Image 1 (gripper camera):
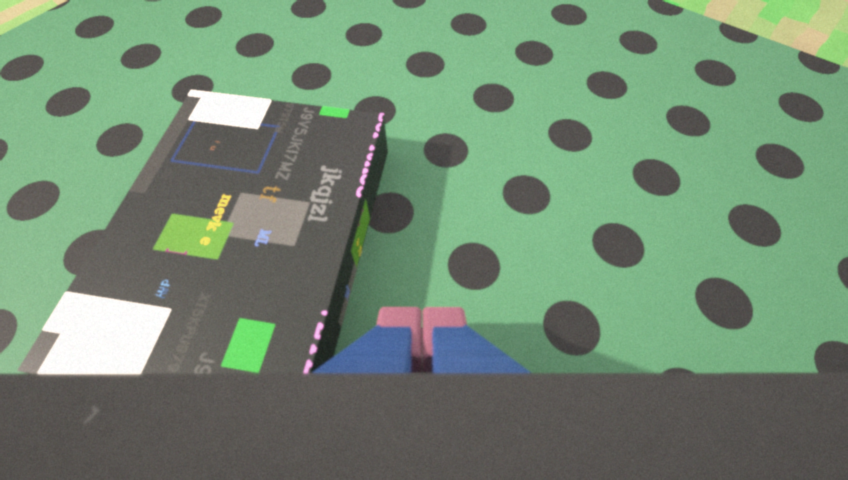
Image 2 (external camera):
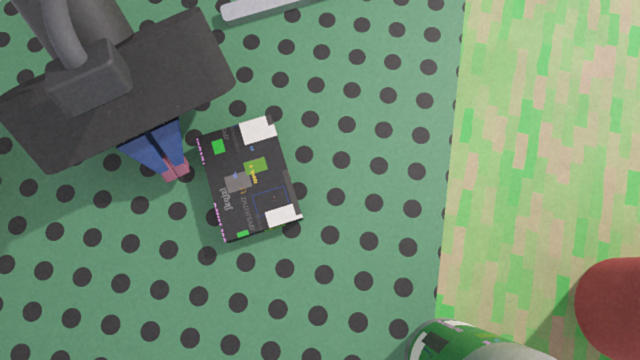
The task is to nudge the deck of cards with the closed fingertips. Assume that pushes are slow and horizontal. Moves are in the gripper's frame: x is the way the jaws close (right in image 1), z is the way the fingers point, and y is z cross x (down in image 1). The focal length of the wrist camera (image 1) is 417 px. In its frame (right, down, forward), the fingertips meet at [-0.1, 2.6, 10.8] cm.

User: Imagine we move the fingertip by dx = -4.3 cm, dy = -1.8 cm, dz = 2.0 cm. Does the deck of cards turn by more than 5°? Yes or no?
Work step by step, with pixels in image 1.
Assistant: The push goes from [422, 341] to [272, 250].
In image 1, it goes mostly left.
The center of mass is at [244, 236]. Projected to the push's height, it's at [241, 232].
The push's line passes through the center of mass.
Pushing left, through the center of mass, slides it with almost no turn.
Answer: No

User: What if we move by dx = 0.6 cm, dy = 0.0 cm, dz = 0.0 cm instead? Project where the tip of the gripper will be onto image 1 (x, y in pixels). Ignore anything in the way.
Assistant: [445, 341]
